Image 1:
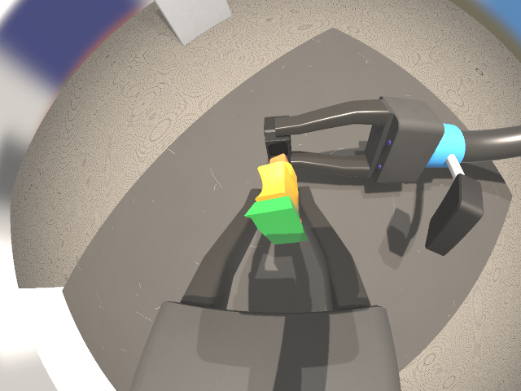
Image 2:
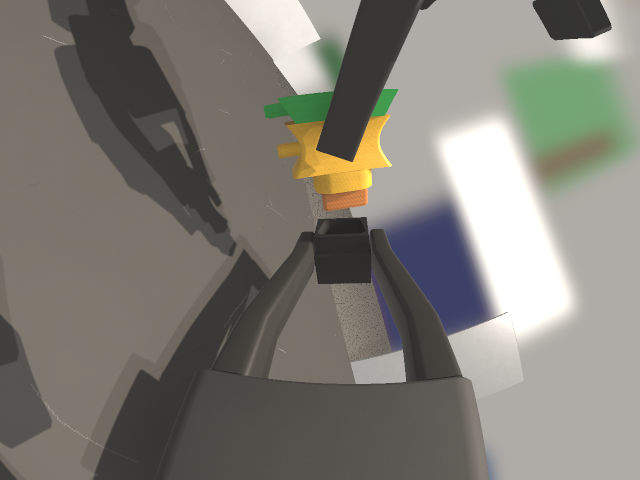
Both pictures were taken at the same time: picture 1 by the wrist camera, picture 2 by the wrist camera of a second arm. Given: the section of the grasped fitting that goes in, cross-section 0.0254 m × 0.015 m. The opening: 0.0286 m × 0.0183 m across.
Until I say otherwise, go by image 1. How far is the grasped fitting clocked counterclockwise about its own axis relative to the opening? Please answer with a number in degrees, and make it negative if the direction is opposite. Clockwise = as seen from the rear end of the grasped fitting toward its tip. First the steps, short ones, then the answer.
Across its tip, its midline runs from (273, 166) to (288, 162)
Matched to the opening, that would run from (273, 164) to (288, 163)
So it's rolled about 14° counterclockwise
So: 14
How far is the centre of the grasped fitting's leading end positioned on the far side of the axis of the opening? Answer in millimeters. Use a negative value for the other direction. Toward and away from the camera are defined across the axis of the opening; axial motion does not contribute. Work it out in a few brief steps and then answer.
Image 1: tip at (280, 164), opening at (278, 153)
Image 2: tip at (343, 203), opening at (341, 226)
Let g be the gap along the axis, d the offset away from image 1's camera, and s the offset to the right in image 1
s ≈ 1.9 mm
In image 1 it looks 9.8 mm out along the axis: 0.7 g + 0.71 d = 9.8
In image 2 it looks 2.2 mm across the axis (right is positive): -0.99 d - 0.14 s = 2.2
Solving: g = 16.5 mm, d = -2.5 mm
So: -2.5
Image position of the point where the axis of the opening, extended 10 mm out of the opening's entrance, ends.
(278, 160)
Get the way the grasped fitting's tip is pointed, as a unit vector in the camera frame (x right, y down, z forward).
[0.05, -0.83, 0.55]
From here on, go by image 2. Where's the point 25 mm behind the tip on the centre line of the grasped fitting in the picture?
(340, 161)
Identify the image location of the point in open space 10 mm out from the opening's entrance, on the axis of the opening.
(340, 211)
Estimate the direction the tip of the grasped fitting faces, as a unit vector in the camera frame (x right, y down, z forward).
[0.11, 0.83, 0.54]
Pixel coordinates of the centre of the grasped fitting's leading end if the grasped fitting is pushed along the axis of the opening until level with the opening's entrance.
(345, 227)
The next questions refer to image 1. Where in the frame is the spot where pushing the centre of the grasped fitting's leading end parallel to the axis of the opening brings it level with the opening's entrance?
(280, 151)
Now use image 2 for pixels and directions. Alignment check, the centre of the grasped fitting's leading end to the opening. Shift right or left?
Left
